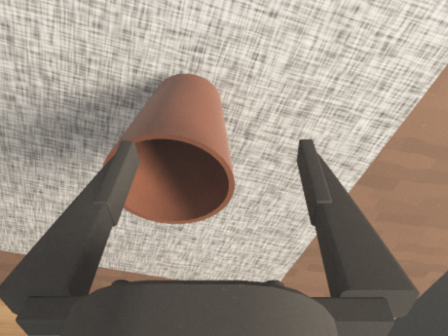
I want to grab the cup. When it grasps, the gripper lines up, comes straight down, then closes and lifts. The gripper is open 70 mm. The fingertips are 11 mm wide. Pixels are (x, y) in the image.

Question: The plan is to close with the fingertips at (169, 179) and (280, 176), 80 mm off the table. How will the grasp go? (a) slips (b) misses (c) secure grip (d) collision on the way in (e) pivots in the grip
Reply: c
